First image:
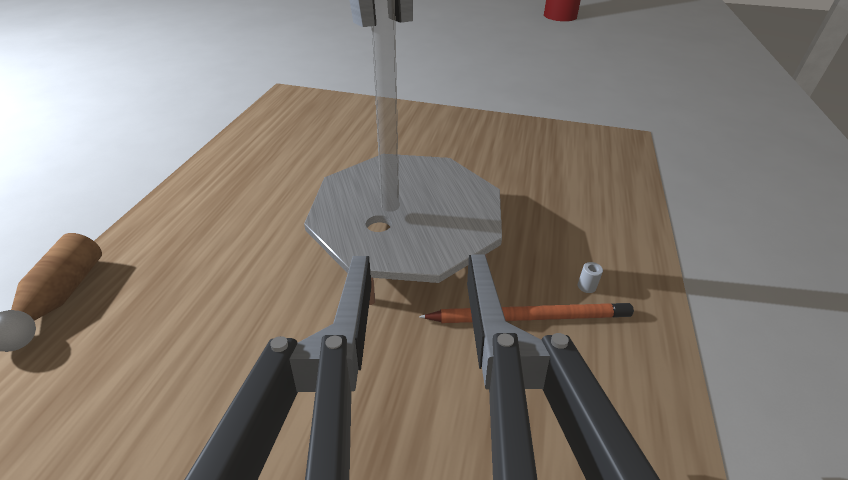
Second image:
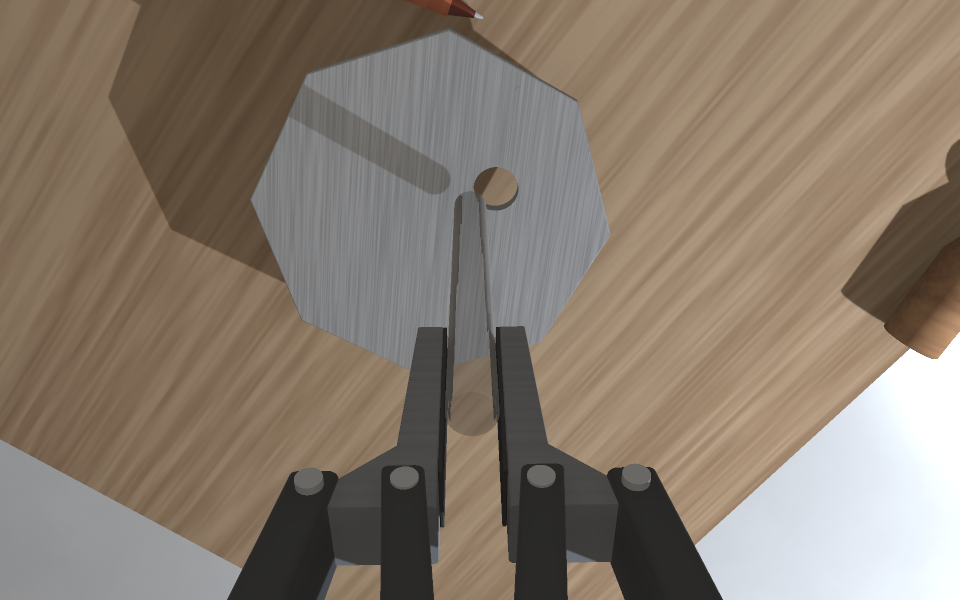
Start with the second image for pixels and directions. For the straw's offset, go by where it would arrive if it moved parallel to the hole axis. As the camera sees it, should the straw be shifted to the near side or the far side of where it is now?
the near side
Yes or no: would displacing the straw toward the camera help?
Yes
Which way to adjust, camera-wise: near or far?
Near.
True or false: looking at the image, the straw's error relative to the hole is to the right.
False
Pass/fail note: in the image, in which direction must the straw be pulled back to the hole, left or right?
Right
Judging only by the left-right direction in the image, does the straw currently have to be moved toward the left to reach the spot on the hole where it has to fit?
No
